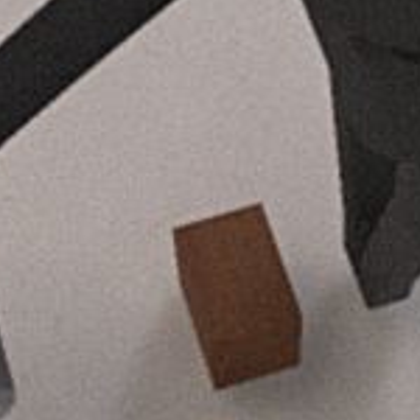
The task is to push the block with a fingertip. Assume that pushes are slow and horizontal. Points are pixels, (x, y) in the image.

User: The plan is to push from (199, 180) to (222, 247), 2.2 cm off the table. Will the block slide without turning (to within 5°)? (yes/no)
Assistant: yes
